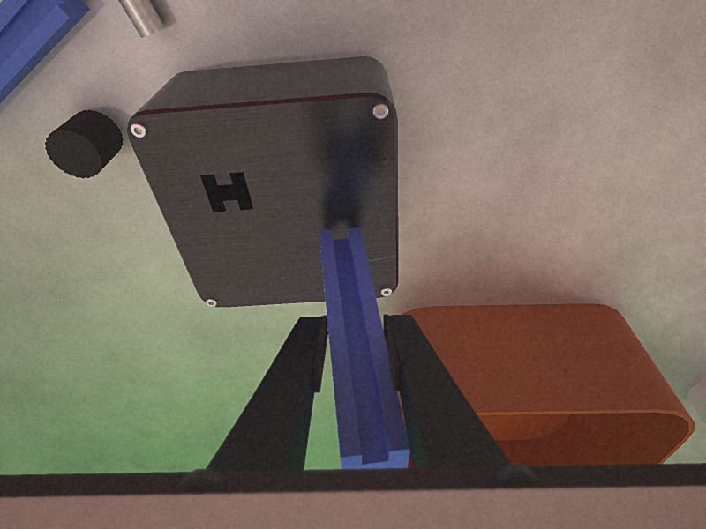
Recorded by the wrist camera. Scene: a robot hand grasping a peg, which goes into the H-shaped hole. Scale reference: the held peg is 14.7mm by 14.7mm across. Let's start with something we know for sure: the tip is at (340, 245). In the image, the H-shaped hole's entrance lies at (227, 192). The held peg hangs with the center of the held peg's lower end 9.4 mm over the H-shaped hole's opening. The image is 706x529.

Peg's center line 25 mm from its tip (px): (347, 292)
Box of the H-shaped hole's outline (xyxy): [201, 172, 252, 211]
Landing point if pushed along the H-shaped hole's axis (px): (340, 230)
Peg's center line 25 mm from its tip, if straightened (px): (339, 293)

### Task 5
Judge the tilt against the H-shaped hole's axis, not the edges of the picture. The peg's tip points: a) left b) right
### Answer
a

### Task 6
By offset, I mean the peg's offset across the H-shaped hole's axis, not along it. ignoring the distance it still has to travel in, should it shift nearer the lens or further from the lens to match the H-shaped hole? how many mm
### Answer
nearer the lens, 6 mm

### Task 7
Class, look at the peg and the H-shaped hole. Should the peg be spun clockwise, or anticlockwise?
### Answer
anticlockwise

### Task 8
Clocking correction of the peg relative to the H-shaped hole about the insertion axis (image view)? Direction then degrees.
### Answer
CCW 3 deg

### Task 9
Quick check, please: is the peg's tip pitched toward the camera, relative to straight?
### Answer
No

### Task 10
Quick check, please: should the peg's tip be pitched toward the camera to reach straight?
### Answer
Yes
